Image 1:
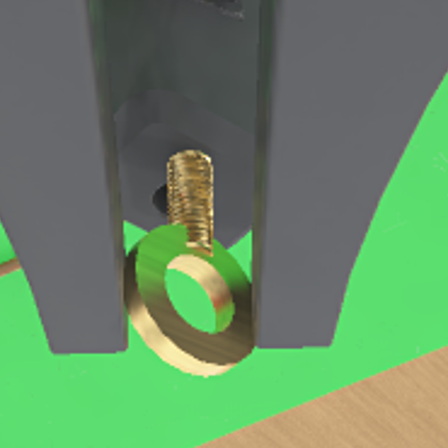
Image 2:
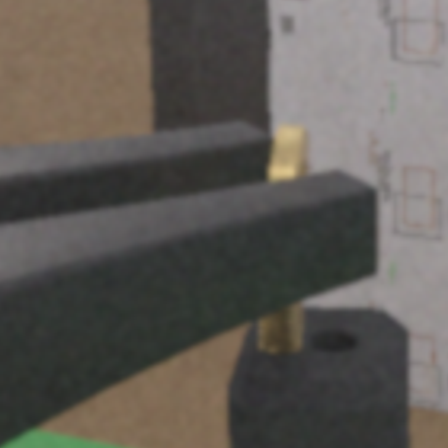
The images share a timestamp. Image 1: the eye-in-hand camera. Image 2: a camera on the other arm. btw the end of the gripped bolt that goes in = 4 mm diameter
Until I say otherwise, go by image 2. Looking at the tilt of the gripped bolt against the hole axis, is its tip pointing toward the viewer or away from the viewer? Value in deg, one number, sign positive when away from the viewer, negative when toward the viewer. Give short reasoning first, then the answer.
Tip at (279, 346)
20 mm back along its center line: (291, 140)
If it were straight, that would be at (274, 142)
The difference has a component of 2.2 px away from the viewer
At about 3.46 px/mm, that's 2.2 / 3.46 = 0.6 mm
Its tail end leans asin(0.6 / 20) = 2° that way, so its tip points toward the viewer
=> -2
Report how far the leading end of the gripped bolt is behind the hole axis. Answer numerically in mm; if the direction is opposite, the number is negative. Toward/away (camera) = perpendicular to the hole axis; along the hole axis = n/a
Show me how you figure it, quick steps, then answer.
Image 2: tip at (279, 346), hole at (333, 340)
Image 1: tip at (189, 163), hole at (177, 201)
Let g be the gap along the axis, d the offset away from image 2's camera, and s the offset to the right in image 2
s ≈ -5.0 mm
In image 2 it looks -0.5 mm out along the axis: 0.91 g + 0.42 d + 0.01 s = -0.5
In image 1 it looks 1.2 mm across the axis (right is positive): 0.86 d - 0.52 s = 1.2
Solving: g = 0.3 mm, d = -1.6 mm
=> -1.6
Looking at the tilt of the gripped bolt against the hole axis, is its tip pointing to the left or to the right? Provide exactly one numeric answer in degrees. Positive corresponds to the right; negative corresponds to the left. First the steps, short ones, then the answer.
Tip at (279, 346)
20 mm back along its center line: (291, 140)
If it were straight, that would be at (274, 142)
The difference has a component of 16.7 px to the right
At about 11.03 px/mm, that's 16.7 / 11.03 = 1.5 mm
Its tail end leans asin(1.5 / 20) = 4° that way, so its tip points to the left
=> -4
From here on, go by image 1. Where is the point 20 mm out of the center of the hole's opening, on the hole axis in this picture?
(180, 377)
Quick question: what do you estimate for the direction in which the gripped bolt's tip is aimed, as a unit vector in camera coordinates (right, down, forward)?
[0.00, -0.86, 0.50]
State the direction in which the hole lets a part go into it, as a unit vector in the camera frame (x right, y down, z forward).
[-0.01, -0.82, 0.57]
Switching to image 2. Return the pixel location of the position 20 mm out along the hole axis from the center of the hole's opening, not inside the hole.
(330, 138)
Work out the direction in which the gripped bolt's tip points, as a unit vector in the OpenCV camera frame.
[-0.06, 0.98, 0.20]
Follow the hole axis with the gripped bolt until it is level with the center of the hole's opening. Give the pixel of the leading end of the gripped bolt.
(279, 349)
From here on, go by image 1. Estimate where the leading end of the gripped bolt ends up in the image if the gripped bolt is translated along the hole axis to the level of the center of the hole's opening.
(189, 161)
